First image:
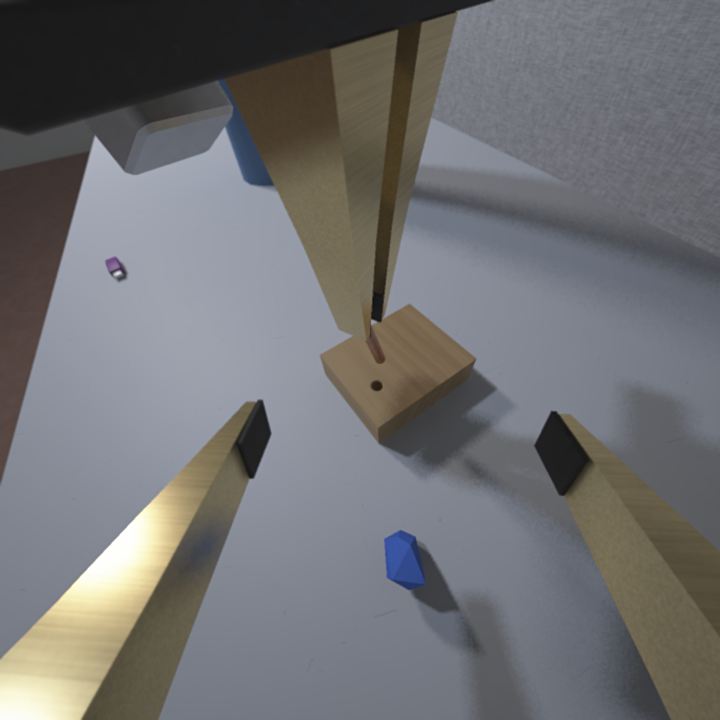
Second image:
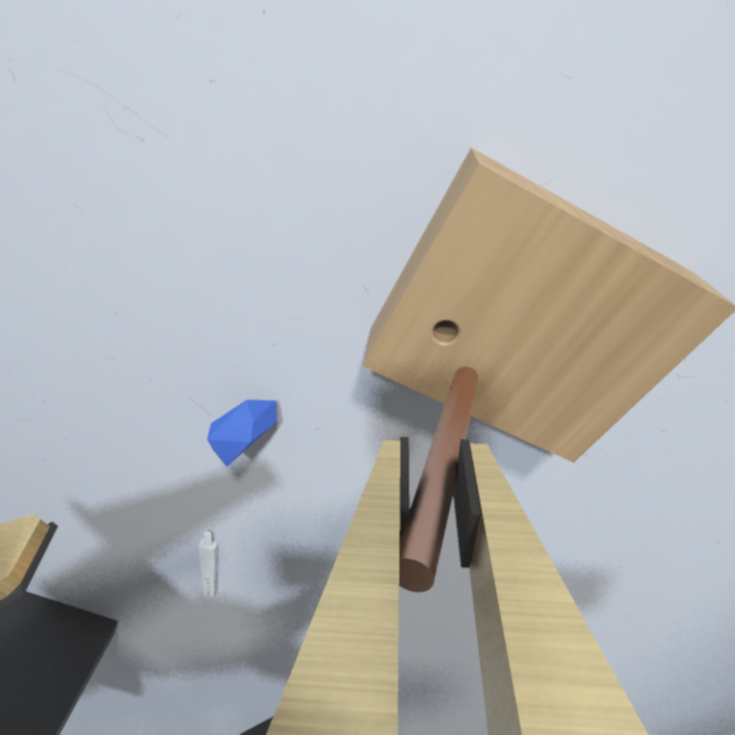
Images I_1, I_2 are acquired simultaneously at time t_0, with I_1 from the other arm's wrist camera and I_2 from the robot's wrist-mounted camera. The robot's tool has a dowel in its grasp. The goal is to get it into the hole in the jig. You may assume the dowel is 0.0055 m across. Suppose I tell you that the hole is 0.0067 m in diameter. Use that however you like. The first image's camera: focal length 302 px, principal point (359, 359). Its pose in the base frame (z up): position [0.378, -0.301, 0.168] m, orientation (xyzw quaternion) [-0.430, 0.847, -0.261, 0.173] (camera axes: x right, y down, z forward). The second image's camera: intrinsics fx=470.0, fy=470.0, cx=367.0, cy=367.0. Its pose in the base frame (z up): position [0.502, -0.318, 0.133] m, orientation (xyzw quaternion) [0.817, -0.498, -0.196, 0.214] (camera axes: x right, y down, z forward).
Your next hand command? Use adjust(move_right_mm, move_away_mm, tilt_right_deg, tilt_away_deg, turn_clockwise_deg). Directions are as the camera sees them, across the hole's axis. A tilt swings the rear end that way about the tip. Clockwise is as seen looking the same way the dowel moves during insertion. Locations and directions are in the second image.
adjust(-4.0, -0.9, 10, 10, 0)
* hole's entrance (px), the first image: (377, 385)
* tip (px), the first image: (380, 359)
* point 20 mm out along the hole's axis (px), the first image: (376, 365)
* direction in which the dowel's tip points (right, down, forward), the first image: [0.28, 0.48, 0.83]
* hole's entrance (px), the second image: (445, 332)
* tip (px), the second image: (466, 377)
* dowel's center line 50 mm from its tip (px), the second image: (423, 533)
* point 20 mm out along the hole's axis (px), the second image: (448, 374)
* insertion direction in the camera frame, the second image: [0.11, -0.55, 0.83]
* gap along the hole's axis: 20 mm
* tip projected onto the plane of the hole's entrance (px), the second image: (461, 334)
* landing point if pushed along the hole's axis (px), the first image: (380, 380)
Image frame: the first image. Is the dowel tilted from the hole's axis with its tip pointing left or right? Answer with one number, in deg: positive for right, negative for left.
12.2
